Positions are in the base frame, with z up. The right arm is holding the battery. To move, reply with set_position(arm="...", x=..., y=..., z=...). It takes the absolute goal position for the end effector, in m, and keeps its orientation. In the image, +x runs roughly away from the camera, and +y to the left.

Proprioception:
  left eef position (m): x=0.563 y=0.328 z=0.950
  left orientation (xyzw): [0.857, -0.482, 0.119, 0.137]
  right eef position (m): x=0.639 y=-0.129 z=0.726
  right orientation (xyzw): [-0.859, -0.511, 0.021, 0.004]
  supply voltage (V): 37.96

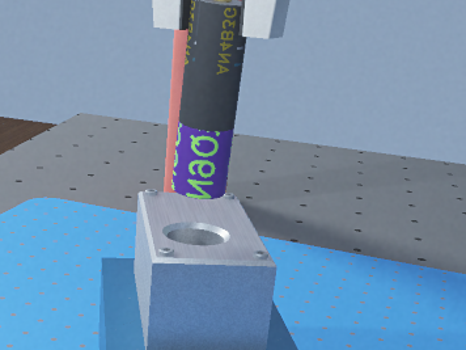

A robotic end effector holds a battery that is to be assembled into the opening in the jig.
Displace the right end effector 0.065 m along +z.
set_position(arm="right", x=0.639, y=-0.129, z=0.791)
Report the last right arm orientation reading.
[-0.859, -0.511, 0.021, 0.004]
